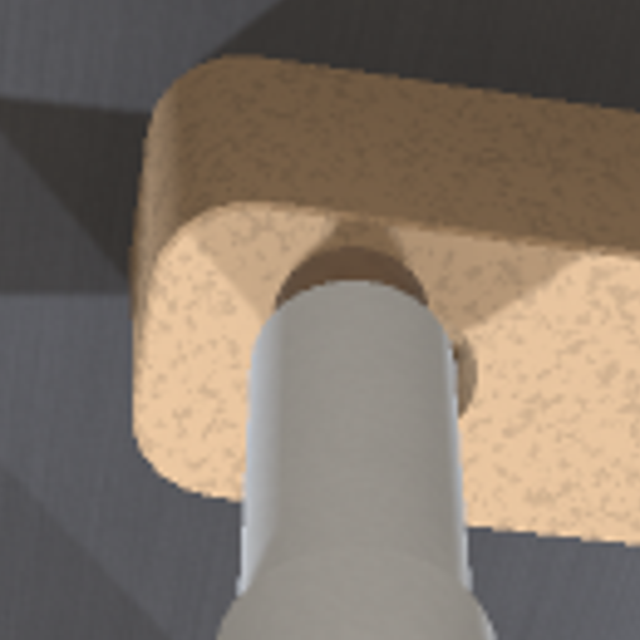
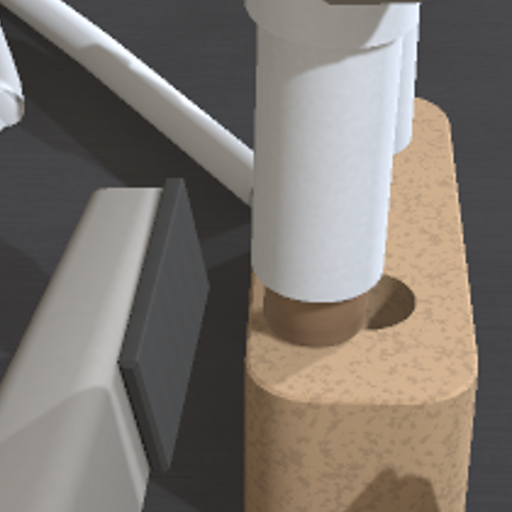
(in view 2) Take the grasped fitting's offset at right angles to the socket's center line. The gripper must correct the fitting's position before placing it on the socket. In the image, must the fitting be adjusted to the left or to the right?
To the right
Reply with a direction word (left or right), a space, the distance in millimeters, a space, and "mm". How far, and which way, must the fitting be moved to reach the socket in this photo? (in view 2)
right 5.4 mm
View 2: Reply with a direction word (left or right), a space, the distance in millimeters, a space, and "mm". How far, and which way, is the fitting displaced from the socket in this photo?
left 5.4 mm
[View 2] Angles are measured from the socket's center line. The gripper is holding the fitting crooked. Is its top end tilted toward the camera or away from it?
toward
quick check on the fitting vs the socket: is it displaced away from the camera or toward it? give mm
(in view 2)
toward the camera, 4.7 mm
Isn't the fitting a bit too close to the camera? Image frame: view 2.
Yes
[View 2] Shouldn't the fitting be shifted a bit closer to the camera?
No
